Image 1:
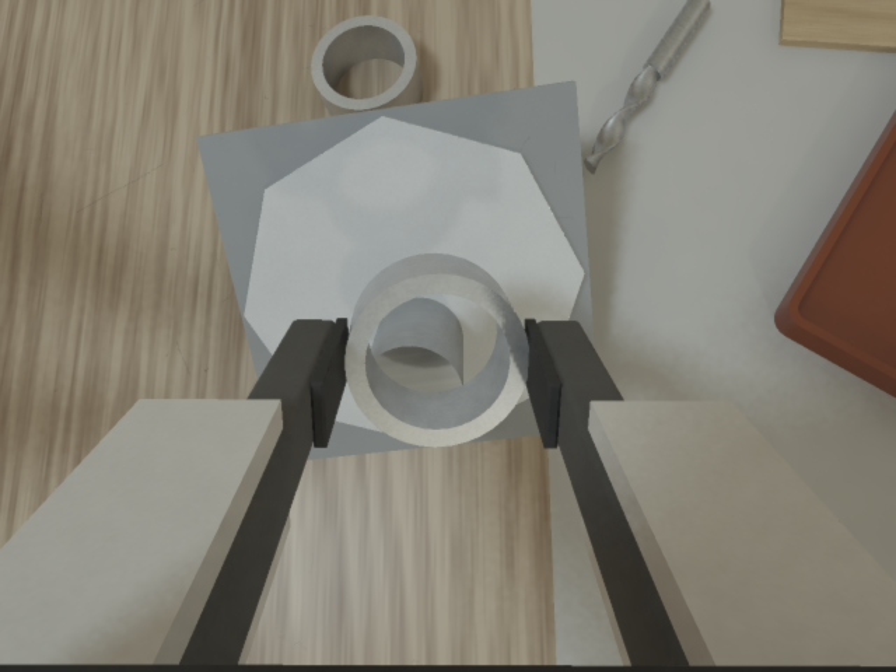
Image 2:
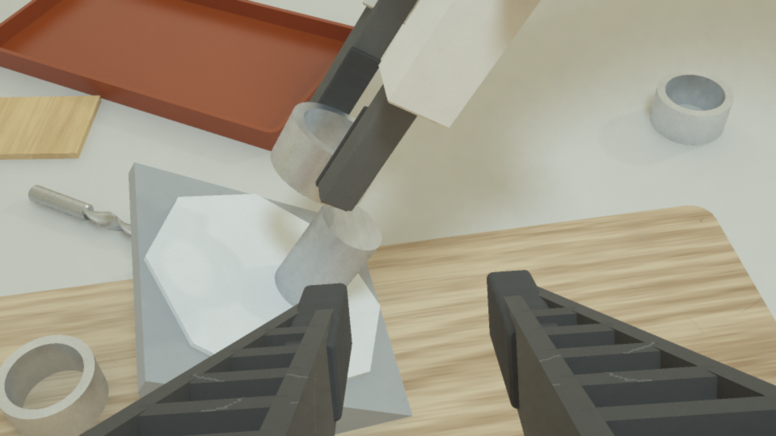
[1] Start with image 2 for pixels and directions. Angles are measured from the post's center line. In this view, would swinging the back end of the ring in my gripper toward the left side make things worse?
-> Yes
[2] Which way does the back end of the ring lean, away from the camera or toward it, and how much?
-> Away from the camera, 4 degrees.
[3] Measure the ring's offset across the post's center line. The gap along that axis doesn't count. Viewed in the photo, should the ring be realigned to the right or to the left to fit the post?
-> Right
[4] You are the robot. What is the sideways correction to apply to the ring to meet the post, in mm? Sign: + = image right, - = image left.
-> +19.7 mm
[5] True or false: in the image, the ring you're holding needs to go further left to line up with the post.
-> False
